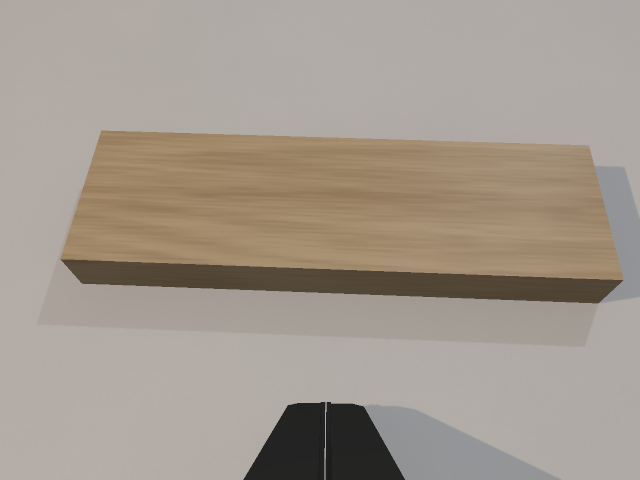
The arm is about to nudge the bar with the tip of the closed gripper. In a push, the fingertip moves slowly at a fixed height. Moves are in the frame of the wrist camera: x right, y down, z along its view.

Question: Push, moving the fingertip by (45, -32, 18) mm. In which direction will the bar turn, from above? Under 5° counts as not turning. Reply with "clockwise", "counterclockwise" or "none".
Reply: counterclockwise
